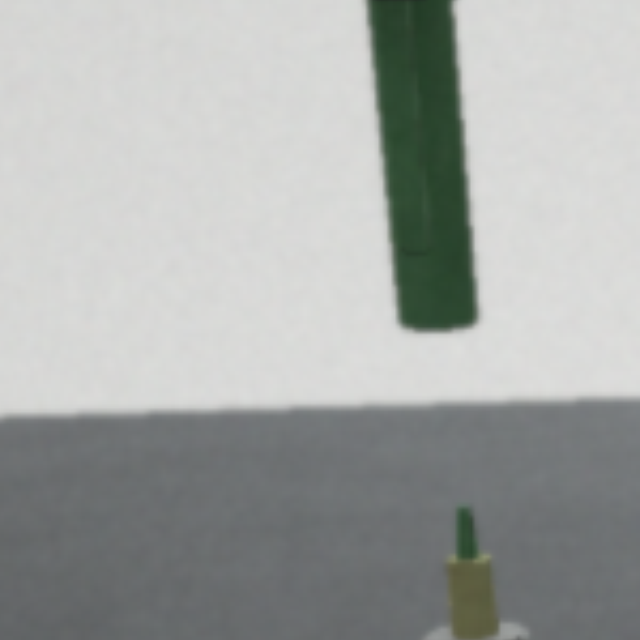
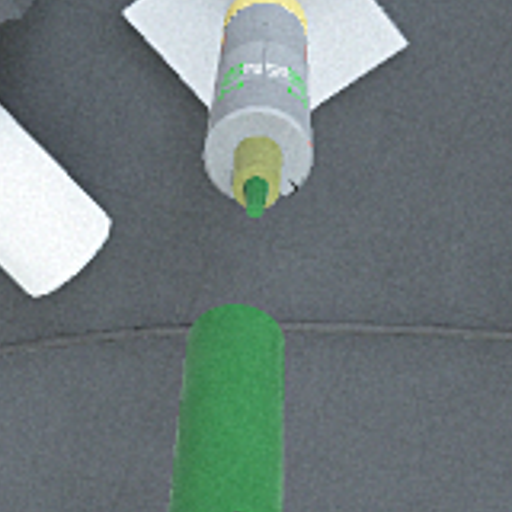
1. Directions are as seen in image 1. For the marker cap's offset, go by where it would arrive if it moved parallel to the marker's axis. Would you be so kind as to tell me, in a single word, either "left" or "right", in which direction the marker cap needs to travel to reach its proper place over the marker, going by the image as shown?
right

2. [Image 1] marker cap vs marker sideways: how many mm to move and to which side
0.7 mm, right

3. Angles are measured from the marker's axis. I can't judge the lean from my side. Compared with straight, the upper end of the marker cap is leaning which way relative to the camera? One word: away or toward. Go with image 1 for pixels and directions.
toward

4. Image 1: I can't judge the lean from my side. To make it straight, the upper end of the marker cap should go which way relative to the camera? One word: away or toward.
away

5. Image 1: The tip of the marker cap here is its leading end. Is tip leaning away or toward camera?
away

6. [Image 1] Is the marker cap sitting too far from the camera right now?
No
